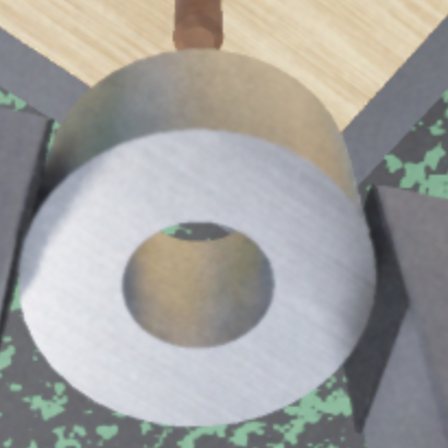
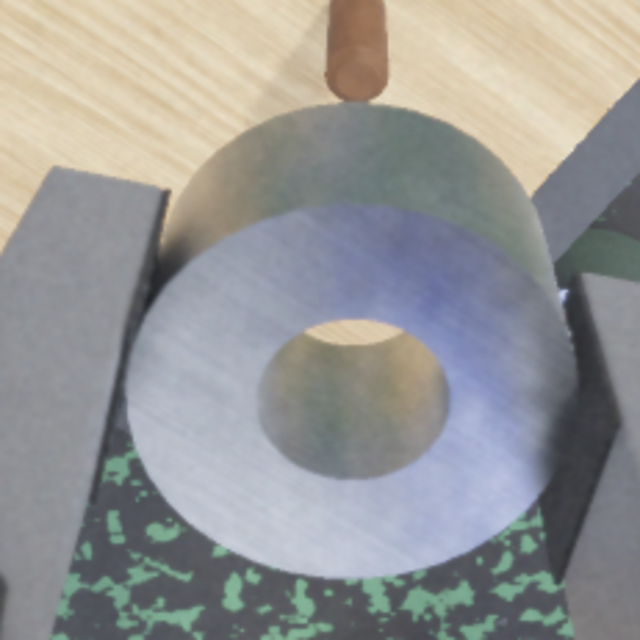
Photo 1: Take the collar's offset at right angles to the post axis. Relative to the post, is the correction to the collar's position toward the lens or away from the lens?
Away from the lens
